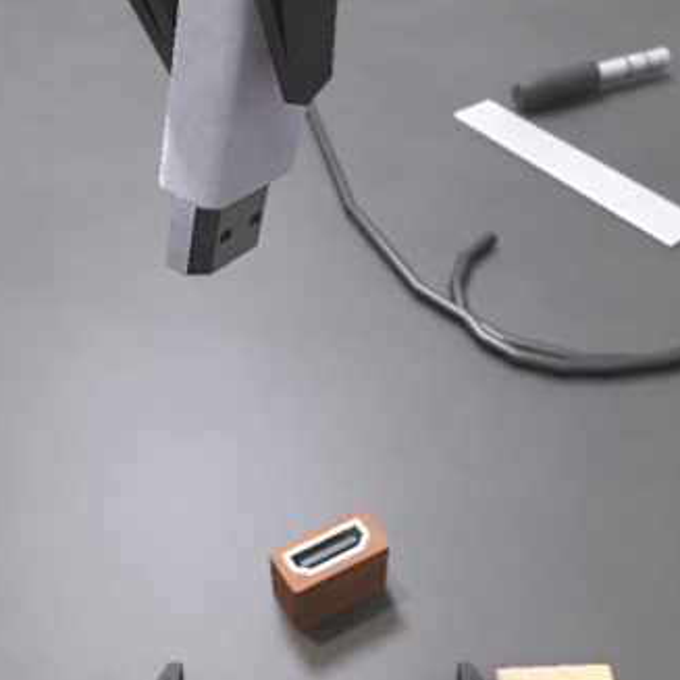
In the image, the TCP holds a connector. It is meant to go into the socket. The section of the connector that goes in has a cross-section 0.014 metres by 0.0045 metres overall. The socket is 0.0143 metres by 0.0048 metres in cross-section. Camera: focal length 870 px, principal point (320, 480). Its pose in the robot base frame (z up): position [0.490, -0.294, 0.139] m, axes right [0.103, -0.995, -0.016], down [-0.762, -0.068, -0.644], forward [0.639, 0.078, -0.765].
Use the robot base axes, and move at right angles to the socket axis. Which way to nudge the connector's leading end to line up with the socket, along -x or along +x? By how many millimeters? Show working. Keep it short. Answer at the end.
Move right ≈ 12.6 mm, along [0.18, -0.98, 0.00]
Move to the far side ≈ 6.4 mm, along [0.98, 0.18, 0.00]
x: 12.6 × 0.18 + 6.4 × 0.98 = 8.5 mm
Answer: 8.5 mm +x
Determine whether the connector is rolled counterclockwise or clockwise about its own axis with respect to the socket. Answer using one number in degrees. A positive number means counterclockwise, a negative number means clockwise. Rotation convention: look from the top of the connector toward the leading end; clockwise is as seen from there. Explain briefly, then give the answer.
Across its leading end, its midline runs from (201, 245) to (234, 261)
Matched to the socket, that would run from (209, 243) to (226, 263)
So it's rolled about 31° counterclockwise
Answer: 31
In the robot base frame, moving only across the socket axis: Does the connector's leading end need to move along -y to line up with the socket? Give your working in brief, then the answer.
Move right ≈ 12.6 mm, along [0.18, -0.98, 0.00]
Move to the far side ≈ 6.4 mm, along [0.98, 0.18, 0.00]
y: 12.6 × -0.98 + 6.4 × 0.18 = -11.2 mm
Answer: yes
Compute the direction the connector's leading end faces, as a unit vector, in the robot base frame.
[-0.15, 0.22, -0.96]
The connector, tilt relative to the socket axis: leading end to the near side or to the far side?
near side
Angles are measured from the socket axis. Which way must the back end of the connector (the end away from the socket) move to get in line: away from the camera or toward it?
Toward it
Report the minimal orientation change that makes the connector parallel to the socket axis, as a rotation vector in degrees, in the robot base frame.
[-13, -9, 0]
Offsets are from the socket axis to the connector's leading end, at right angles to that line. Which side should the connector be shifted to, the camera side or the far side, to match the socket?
The far side, 6.4 mm.
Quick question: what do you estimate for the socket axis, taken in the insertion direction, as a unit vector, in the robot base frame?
[0.00, 0.00, -1.00]
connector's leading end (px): (218, 253)
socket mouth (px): (329, 548)
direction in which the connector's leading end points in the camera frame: [-0.22, 0.72, 0.66]
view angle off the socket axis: 36 degrees
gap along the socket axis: 67.7 mm
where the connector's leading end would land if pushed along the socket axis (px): (259, 583)
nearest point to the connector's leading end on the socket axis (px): (324, 215)
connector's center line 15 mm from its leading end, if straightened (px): (202, 127)
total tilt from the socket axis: 16 degrees
